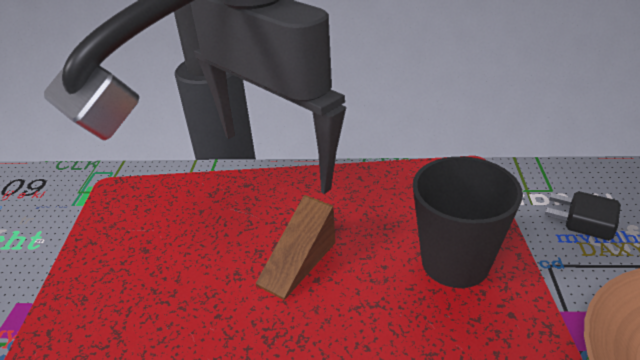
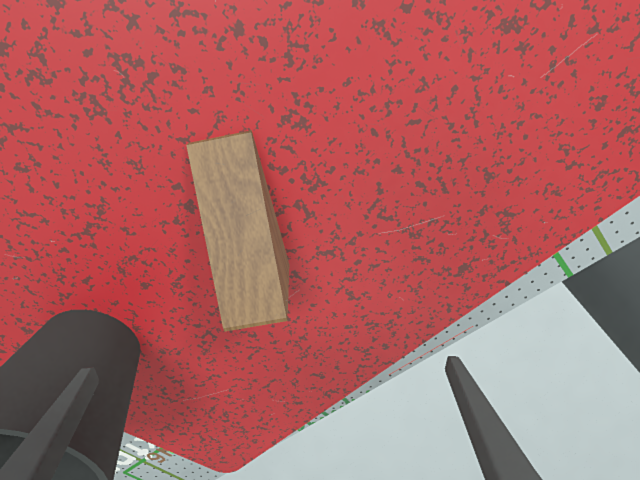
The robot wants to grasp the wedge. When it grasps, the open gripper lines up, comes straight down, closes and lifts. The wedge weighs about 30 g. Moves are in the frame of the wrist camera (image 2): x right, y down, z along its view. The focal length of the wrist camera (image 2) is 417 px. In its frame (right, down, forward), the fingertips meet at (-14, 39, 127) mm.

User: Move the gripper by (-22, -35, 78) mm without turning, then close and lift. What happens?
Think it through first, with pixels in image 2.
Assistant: Open fingertips: (137, 250) and (355, 245)
Their height above the table: 8 mm
Way in: clear.
The fingers overlap it by 29 mm from their tips.
Width at the pads: 30 mm
Once gripped, the pads press on it about 10° from head-on.
Weight: about 30 g
Center of mass: (246, 243), 7 mm horizontally from the middle of where it's gripped
The pads can hold that.
Answer: It's held firmly, and lifts cleanly.
